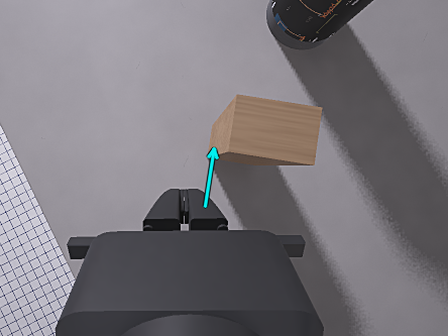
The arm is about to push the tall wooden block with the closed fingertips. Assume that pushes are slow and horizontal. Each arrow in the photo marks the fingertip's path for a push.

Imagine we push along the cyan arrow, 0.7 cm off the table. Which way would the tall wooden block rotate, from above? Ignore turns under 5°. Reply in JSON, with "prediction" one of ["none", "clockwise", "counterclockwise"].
{"prediction": "clockwise"}
